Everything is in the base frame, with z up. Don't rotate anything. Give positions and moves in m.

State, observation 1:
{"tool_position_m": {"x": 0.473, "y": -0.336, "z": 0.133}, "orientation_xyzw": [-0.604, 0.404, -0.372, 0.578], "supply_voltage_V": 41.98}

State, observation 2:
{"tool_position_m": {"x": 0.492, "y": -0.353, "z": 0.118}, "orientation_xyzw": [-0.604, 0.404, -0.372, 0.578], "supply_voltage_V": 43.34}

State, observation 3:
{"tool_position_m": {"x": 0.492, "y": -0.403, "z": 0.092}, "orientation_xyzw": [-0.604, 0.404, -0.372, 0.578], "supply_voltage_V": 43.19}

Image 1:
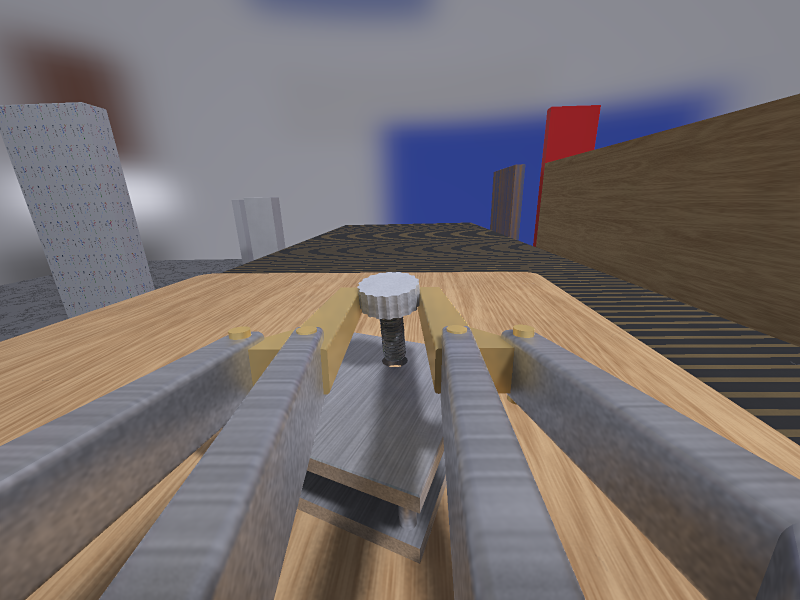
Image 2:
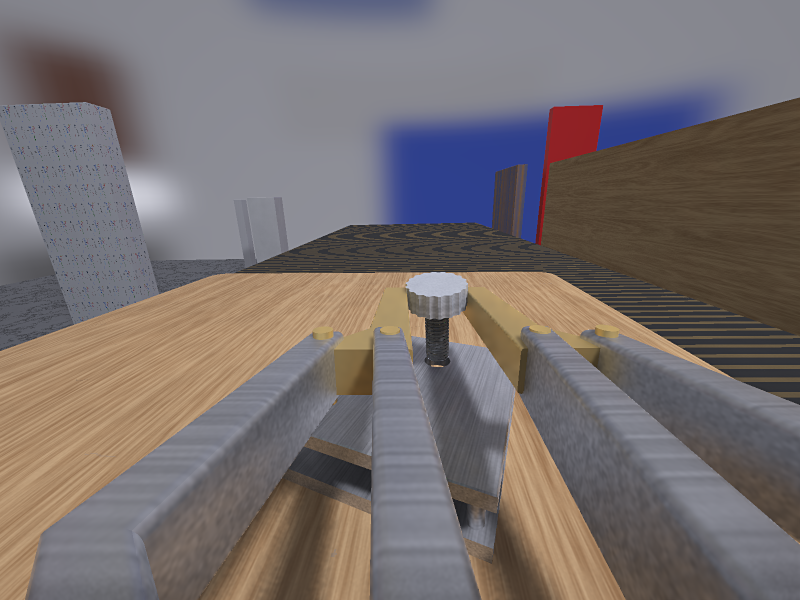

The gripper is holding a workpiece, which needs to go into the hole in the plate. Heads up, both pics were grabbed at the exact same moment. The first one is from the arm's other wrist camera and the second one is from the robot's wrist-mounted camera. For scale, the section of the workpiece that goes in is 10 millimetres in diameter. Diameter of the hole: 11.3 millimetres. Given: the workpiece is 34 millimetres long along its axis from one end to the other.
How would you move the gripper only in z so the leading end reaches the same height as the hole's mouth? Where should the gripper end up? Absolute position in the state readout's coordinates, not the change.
{"x": 0.492, "y": -0.403, "z": 0.089}
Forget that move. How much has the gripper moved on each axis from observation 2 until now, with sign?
{"x": 0.000, "y": -0.050, "z": -0.026}
